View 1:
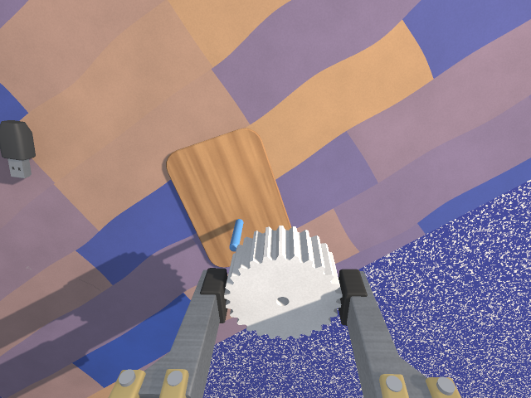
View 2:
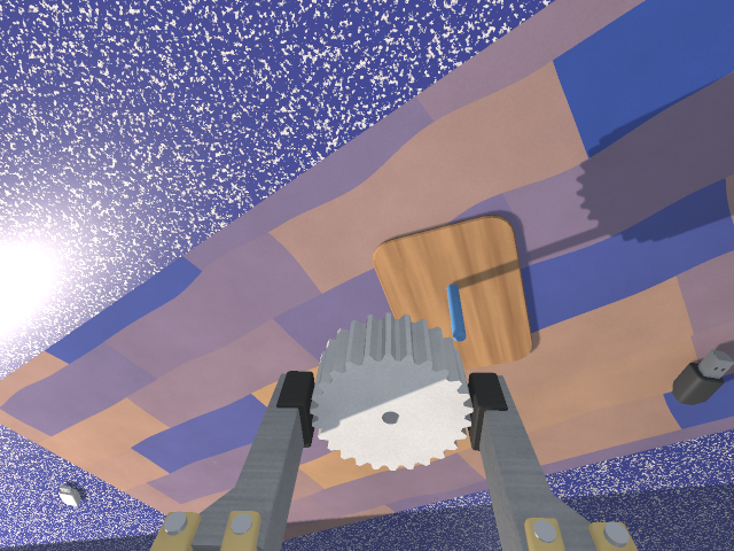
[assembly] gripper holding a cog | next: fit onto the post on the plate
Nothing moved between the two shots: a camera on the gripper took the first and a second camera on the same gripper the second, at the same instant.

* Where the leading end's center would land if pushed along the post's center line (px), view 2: (392, 335)
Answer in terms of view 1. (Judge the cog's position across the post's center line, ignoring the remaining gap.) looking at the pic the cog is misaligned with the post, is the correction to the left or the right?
to the left
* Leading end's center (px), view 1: (282, 268)
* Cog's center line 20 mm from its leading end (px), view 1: (282, 299)
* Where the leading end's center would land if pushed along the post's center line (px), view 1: (281, 248)
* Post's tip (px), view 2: (459, 338)
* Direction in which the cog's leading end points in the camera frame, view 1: [0.04, -0.48, 0.88]
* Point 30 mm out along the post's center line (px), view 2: (468, 401)
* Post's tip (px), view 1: (233, 248)
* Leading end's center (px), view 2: (390, 372)
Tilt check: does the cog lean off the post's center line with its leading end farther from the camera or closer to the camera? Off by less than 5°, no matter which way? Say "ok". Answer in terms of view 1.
Closer
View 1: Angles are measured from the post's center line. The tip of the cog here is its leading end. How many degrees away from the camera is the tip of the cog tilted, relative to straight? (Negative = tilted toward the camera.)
-7°
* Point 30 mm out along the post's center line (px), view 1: (226, 282)
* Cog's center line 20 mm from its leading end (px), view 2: (390, 414)
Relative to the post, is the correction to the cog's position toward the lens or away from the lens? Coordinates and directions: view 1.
Away from the lens
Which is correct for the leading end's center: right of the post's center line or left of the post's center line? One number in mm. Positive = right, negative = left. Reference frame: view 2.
-26.7
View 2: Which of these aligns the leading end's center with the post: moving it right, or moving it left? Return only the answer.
Right
